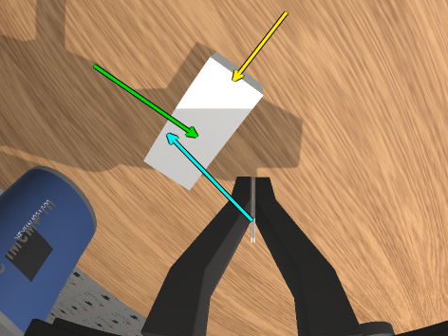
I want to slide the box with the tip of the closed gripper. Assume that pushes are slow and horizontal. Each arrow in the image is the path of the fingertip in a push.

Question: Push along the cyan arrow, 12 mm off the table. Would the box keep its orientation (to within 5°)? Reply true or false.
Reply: false
